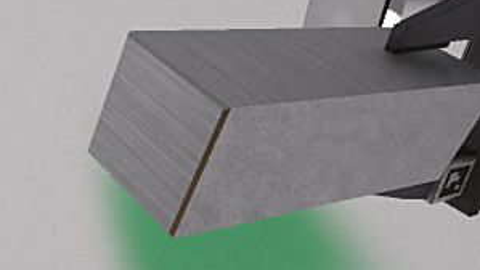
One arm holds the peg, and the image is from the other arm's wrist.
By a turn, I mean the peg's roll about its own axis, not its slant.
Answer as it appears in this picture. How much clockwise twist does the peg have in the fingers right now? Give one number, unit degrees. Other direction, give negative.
6.5

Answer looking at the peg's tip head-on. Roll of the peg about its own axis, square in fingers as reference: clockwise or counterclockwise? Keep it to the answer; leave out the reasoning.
Clockwise

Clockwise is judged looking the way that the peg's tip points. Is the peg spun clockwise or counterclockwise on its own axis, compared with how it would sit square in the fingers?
Counterclockwise

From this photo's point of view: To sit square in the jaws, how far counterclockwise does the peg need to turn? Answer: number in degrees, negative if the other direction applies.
6.5
